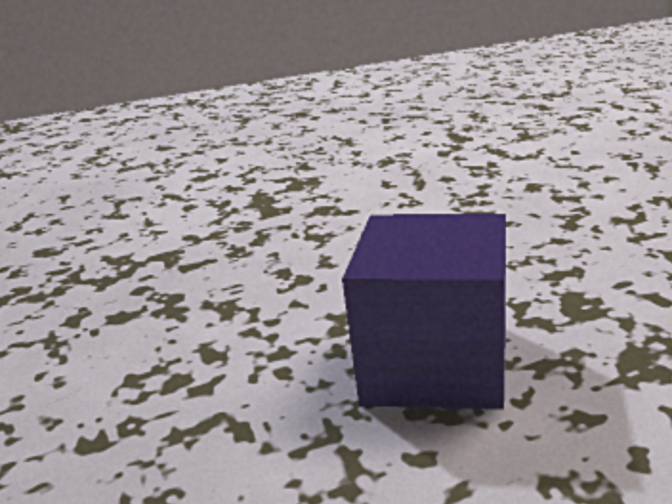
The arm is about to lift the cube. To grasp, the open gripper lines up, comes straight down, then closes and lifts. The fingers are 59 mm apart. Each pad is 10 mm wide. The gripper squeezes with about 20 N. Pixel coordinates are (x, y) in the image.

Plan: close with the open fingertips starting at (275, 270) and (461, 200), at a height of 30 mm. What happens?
A finger catches its edge, and pushes it aside.
